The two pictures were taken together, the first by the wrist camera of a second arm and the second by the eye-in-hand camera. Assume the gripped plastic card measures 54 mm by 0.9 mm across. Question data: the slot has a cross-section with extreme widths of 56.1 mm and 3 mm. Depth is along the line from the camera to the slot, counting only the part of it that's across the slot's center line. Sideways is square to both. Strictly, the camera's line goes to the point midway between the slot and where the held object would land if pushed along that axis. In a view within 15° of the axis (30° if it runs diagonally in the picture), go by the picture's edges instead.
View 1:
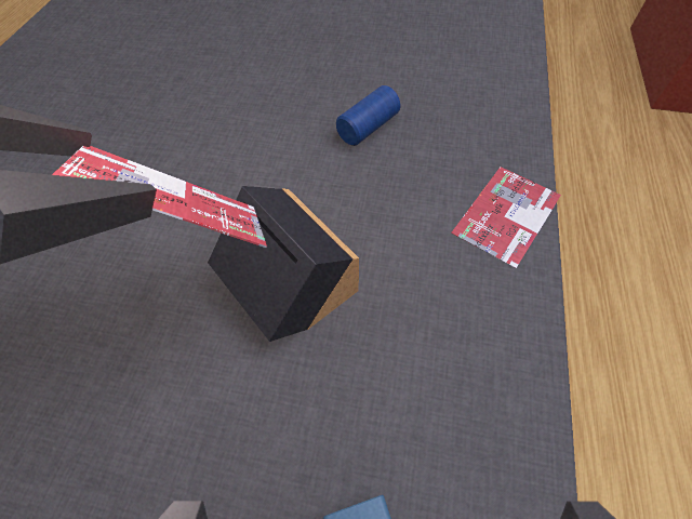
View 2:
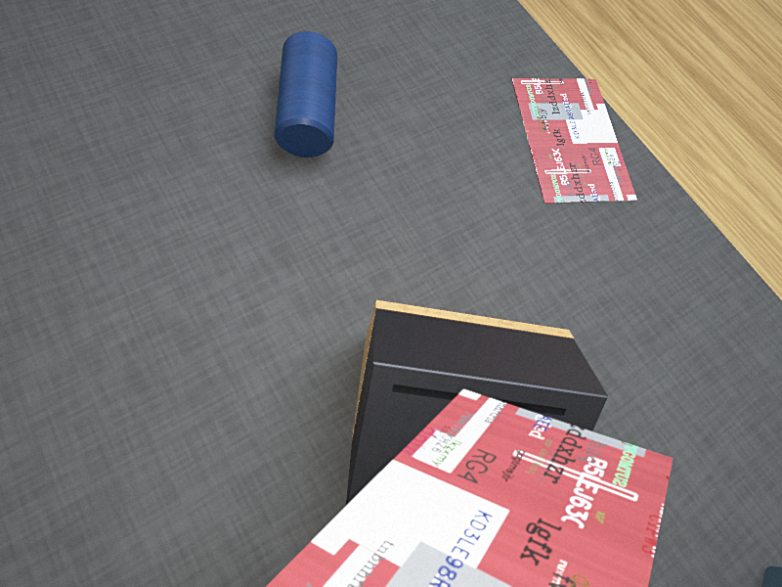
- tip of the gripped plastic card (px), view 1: (259, 225)
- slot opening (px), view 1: (268, 231)
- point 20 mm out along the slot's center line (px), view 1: (242, 232)
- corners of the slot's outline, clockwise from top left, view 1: (244, 201), (298, 259), (295, 263), (242, 205)
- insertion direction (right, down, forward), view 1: [0.59, -0.08, 0.80]
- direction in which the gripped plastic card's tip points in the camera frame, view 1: [0.84, 0.30, 0.45]
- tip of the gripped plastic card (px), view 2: (558, 421)
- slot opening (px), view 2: (479, 400)
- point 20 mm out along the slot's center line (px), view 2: (490, 444)
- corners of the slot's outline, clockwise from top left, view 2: (393, 384), (566, 408), (563, 416), (391, 391)
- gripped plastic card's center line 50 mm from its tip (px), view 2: (482, 549)
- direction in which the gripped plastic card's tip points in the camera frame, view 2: [0.54, -0.28, 0.80]
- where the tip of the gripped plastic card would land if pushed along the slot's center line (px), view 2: (534, 366)
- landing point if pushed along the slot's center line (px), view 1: (292, 224)
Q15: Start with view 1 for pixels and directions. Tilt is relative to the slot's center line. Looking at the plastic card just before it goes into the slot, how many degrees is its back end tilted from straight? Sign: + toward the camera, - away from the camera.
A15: -26°
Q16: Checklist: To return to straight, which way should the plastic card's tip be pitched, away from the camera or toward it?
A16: The tip should be pitched 26° away from the camera.
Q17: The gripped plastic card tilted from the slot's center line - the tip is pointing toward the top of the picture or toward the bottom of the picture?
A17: down
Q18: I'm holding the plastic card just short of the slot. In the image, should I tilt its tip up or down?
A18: Up
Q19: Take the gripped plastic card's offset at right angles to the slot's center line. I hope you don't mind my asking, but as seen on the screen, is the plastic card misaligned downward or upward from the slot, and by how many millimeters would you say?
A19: Upward, 3 mm
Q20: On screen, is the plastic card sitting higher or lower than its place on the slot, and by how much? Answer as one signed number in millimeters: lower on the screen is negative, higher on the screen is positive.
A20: +3 mm
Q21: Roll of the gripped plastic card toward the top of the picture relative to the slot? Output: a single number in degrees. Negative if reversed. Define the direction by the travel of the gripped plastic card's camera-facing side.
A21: 10
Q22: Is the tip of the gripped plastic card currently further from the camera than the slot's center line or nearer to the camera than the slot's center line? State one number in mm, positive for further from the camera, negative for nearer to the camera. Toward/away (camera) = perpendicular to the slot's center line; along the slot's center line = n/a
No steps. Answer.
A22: -20
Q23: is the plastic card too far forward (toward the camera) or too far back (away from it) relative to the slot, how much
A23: too far forward, 20 mm
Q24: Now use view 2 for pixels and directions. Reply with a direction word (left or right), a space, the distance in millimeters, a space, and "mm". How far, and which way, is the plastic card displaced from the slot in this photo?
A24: right 19 mm
